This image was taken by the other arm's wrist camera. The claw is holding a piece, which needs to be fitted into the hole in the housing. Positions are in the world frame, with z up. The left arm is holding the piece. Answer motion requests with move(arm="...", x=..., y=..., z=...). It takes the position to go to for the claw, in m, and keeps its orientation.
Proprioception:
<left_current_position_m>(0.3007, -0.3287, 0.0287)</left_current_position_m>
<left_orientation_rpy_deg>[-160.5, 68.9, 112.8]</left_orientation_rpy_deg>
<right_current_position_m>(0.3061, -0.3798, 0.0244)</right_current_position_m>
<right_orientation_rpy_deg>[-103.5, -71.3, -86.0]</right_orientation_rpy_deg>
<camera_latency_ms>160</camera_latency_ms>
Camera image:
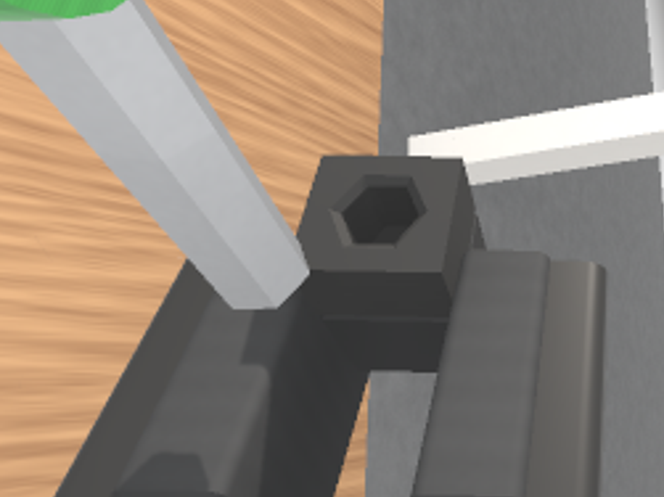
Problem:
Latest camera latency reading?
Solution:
160 ms

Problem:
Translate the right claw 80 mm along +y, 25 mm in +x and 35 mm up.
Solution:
move(arm="right", x=0.3311, y=-0.2998, z=0.0594)
